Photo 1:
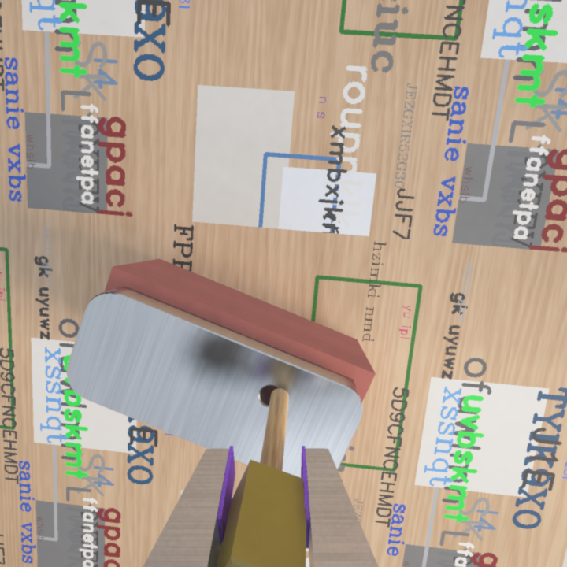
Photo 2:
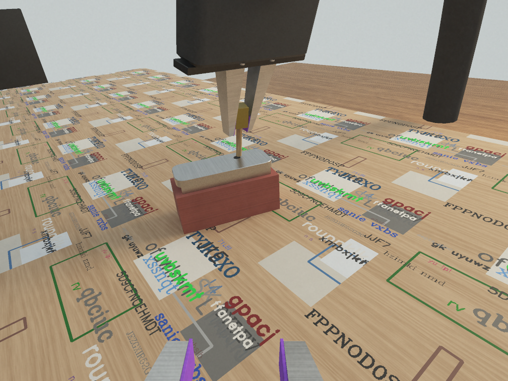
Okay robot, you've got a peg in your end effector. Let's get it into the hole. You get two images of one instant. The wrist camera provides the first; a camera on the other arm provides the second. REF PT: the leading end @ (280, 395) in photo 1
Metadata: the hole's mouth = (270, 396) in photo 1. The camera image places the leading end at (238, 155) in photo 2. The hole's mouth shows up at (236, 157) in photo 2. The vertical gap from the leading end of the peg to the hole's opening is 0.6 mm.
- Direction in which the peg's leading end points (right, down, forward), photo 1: [0.07, -0.31, 0.95]
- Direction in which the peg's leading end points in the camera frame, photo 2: [-0.04, 0.79, 0.61]
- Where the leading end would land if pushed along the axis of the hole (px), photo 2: (238, 156)
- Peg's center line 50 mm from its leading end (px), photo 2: (239, 110)
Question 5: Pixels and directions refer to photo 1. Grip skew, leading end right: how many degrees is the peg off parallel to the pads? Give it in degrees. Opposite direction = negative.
4
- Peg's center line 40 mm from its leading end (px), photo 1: (265, 512)
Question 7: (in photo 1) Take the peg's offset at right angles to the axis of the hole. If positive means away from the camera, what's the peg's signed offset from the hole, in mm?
-1 mm
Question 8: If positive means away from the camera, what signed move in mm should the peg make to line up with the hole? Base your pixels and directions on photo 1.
+1 mm
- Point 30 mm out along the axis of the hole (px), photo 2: (234, 129)
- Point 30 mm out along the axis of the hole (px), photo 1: (259, 455)
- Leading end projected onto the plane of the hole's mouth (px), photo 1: (280, 394)
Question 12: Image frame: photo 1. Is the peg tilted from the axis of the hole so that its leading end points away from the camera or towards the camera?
Towards
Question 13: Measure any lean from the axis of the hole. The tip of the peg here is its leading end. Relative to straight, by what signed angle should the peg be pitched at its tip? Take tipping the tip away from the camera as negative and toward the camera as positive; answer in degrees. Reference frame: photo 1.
-10°
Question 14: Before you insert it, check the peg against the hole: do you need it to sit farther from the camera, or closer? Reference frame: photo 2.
Closer
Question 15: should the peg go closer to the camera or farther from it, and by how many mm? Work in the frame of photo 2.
closer to the camera, 3 mm
